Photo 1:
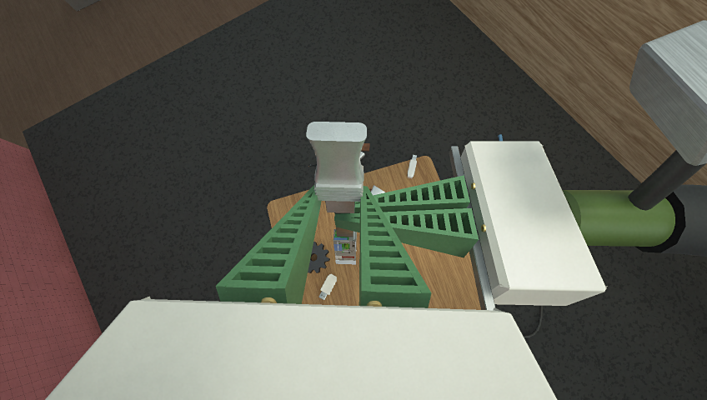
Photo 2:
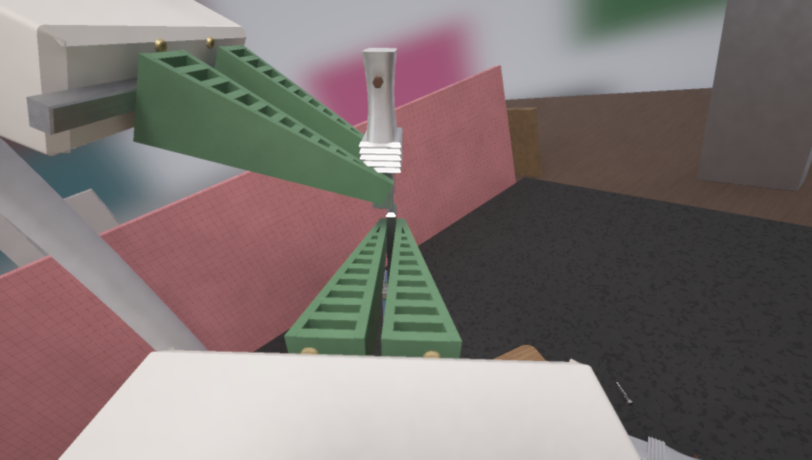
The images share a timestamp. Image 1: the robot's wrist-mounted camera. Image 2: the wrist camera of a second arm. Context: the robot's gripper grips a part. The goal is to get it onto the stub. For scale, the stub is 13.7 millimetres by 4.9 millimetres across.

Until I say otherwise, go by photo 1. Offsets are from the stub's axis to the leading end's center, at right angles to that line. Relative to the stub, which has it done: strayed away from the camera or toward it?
toward
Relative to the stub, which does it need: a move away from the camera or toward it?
away
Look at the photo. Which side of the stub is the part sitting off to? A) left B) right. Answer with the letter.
A
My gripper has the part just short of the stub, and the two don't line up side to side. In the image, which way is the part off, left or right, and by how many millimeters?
Left, 2.0 mm
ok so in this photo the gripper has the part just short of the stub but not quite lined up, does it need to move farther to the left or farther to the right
farther to the right
